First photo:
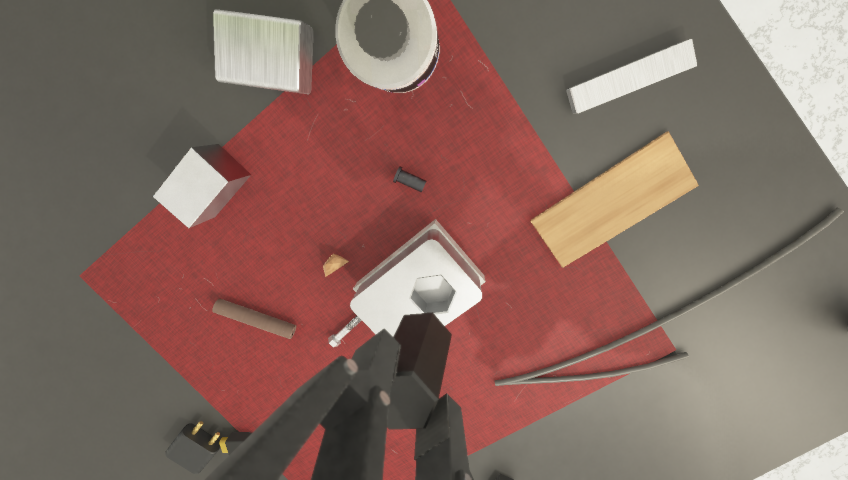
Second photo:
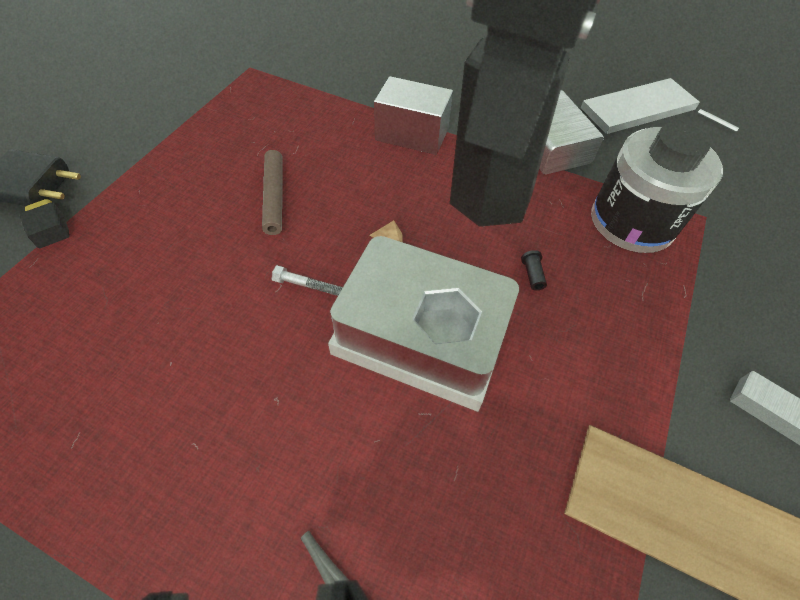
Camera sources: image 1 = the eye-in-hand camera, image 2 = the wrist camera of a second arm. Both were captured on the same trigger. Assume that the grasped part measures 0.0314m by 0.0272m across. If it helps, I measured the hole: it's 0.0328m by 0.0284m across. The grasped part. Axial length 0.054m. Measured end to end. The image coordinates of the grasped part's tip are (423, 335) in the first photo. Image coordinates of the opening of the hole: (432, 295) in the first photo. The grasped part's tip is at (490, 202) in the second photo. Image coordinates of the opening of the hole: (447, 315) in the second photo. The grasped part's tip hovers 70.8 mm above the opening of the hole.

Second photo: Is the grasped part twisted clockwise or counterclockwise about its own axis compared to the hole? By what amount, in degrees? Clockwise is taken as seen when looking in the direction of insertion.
0°
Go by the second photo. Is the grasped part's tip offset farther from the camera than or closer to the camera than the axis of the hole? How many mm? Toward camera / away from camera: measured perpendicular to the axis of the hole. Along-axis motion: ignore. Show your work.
The second photo: tip at (490, 202), hole at (447, 315)
The first photo: tip at (423, 335), hole at (432, 295)
Let g be the gap along the axis, d the offset away from the second photo's camera, and s the offset to the right in the second photo
s ≈ 7.1 mm
In the second photo it looks 44.5 mm out along the axis: 0.53 g + 0.85 d - 0.02 s = 44.5
In the first photo it looks 21.6 mm out along the axis: 0.44 g - 0.53 d - 0.73 s = 21.6
Solving: g = 70.9 mm, d = 8.3 mm
Final answer: Farther, 8.3 mm
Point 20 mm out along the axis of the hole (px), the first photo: (431, 308)
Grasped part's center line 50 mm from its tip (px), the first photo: (402, 397)
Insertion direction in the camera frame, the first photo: [0.07, -0.31, 0.95]
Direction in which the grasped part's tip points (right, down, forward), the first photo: [0.17, -0.28, 0.95]
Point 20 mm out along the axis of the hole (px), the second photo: (451, 292)
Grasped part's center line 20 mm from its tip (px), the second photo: (499, 156)
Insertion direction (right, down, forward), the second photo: [-0.02, 0.55, 0.84]
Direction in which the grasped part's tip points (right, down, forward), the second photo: [0.00, 0.63, 0.78]
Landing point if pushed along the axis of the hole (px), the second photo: (464, 304)
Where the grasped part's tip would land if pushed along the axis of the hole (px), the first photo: (430, 281)
